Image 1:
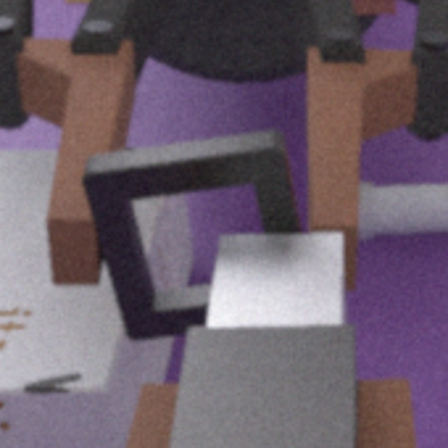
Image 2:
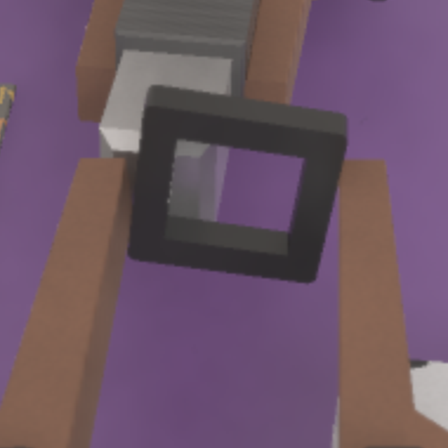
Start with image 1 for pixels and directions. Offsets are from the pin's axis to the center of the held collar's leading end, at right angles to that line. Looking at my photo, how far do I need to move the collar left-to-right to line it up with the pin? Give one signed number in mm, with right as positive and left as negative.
+11.2 mm
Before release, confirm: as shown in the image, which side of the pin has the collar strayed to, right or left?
Left
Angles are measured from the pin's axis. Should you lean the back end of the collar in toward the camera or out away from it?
toward
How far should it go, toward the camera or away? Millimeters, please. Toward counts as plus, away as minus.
-1.9 mm
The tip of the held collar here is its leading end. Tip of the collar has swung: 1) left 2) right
2
